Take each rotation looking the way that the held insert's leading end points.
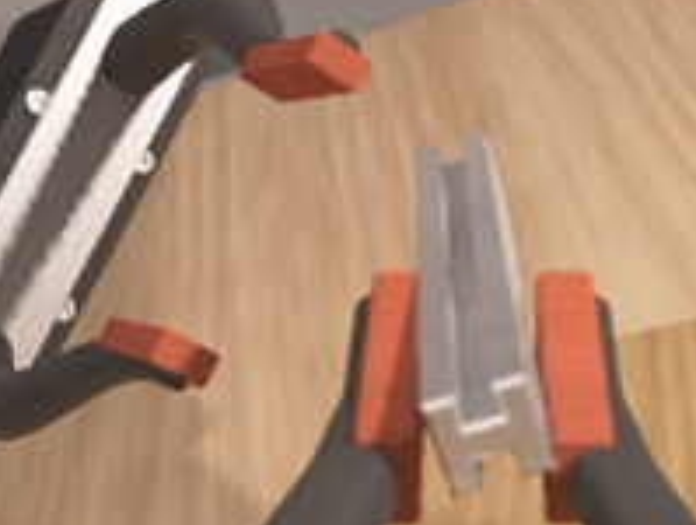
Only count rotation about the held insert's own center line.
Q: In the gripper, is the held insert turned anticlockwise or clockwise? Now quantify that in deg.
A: anticlockwise, 17.5°
